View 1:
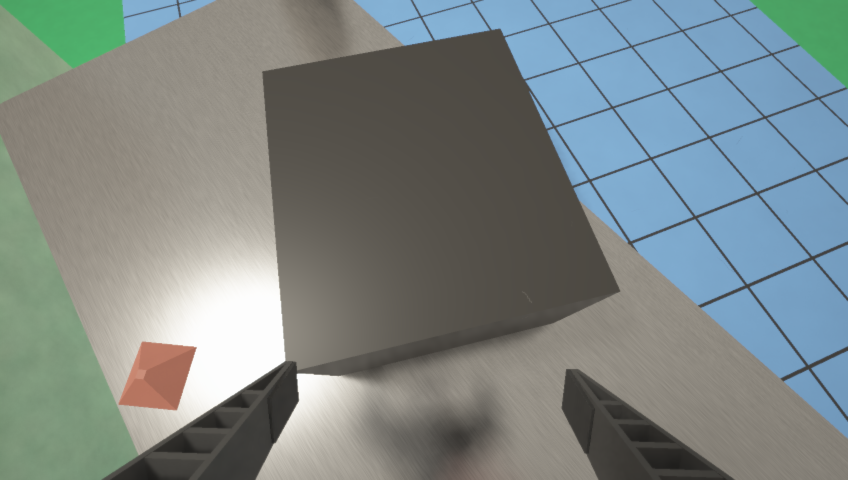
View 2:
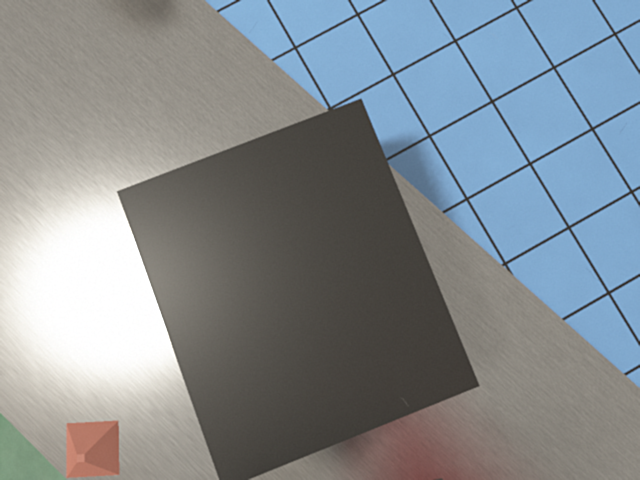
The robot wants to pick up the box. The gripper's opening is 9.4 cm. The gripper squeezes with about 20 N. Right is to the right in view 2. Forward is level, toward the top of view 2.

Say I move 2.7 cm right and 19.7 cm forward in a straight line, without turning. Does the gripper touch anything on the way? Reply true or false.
false
